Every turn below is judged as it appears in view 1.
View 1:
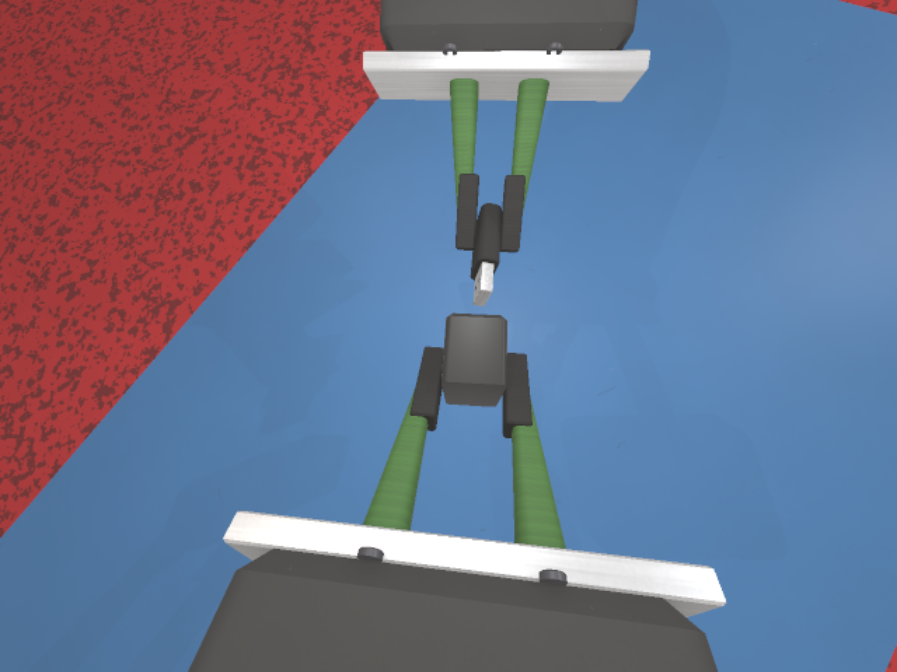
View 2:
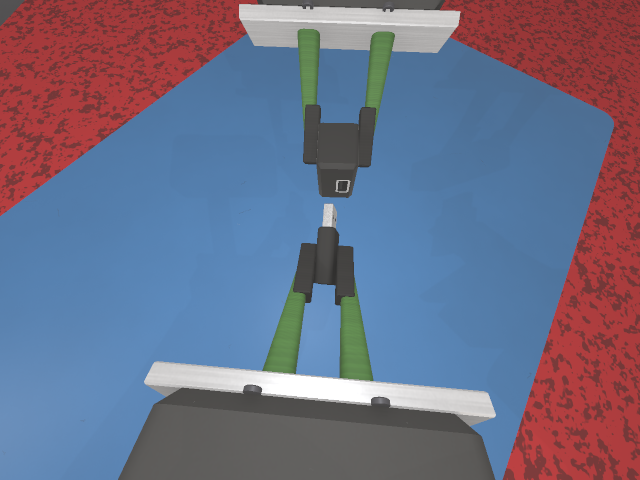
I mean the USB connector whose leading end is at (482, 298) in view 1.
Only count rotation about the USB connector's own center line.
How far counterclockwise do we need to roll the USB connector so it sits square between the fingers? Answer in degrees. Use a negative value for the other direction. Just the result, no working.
12
